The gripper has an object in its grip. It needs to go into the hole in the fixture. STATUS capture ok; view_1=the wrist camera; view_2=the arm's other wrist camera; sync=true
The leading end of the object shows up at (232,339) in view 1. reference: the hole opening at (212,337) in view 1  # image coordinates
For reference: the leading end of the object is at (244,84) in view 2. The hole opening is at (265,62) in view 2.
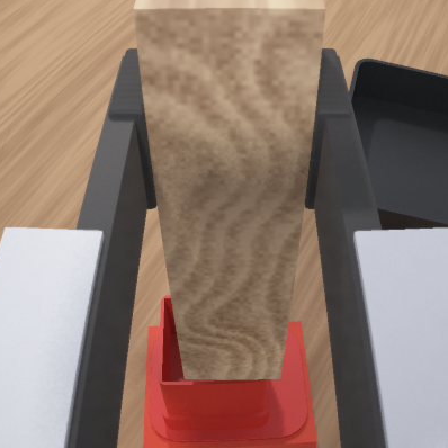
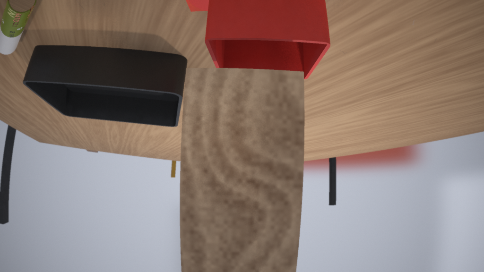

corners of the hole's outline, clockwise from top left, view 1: (164,298), (257,295), (264,378), (161,381)
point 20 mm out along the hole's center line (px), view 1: (210,308)
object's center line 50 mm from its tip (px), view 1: (231,250)
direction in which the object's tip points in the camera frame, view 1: [0.00, 0.77, 0.63]
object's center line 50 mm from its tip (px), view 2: (239,238)
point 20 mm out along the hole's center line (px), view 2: (265,116)
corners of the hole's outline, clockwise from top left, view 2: (208,40), (327,44), (304,78), (222,76)
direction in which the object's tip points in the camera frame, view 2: [0.03, -1.00, 0.07]
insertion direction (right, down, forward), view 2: [0.03, -1.00, 0.07]
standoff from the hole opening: 11 mm
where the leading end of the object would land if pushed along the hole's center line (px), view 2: (245,54)
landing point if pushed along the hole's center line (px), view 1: (232,353)
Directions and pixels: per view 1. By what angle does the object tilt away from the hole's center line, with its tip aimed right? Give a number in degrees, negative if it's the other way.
0
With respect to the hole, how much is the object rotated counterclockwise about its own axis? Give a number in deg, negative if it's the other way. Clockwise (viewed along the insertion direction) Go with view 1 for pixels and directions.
-3
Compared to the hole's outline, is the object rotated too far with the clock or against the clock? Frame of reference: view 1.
with
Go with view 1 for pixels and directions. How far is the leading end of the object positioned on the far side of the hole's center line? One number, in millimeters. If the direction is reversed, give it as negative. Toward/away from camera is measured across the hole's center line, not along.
-7
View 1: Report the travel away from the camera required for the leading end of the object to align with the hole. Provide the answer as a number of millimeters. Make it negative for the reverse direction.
7
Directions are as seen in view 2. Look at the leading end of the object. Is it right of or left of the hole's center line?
left
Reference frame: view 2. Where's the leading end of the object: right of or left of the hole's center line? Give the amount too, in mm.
left, 7 mm
